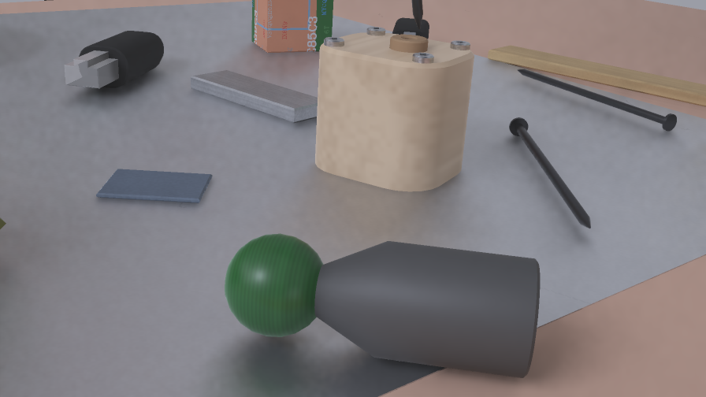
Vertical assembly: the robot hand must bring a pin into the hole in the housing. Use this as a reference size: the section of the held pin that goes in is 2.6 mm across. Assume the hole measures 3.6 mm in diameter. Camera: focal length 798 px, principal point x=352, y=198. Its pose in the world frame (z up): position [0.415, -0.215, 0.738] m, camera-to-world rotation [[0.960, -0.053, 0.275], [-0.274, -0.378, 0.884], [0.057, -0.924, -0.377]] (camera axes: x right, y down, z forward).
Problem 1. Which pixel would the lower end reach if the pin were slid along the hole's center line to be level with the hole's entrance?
x=418, y=36
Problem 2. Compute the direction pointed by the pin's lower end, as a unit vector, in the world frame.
[0.20, 0.06, -0.98]
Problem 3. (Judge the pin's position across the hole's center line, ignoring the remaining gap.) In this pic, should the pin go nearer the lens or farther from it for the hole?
Nearer
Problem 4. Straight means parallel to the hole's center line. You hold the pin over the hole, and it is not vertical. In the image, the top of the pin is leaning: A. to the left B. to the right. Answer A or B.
A
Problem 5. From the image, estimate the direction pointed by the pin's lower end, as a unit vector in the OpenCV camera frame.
[0.12, 0.87, 0.48]
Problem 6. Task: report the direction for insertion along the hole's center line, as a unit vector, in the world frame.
[0.00, 0.00, -1.00]
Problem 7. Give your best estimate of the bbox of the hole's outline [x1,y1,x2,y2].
[402, 36, 416, 39]
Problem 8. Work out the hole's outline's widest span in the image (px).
14 px
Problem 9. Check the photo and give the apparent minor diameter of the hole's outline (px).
3 px
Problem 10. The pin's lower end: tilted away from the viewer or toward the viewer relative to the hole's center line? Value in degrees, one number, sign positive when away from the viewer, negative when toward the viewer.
7
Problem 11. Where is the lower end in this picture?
x=419, y=29
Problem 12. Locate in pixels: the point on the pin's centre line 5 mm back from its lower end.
x=417, y=9
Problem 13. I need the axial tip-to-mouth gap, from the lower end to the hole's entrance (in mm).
2 mm
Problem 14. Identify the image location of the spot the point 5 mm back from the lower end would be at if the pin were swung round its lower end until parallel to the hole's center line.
x=421, y=9
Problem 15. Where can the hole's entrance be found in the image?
x=409, y=37
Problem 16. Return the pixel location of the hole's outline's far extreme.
x=409, y=36
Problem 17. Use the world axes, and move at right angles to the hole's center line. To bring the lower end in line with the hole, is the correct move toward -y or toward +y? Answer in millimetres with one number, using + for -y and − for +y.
1
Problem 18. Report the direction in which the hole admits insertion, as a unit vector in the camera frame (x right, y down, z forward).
[-0.06, 0.92, 0.38]
